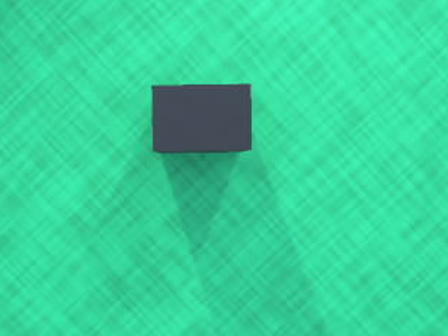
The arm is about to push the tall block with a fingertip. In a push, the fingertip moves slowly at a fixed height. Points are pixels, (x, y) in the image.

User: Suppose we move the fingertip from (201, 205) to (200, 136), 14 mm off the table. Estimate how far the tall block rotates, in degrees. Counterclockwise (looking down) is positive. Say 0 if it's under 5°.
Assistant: 0
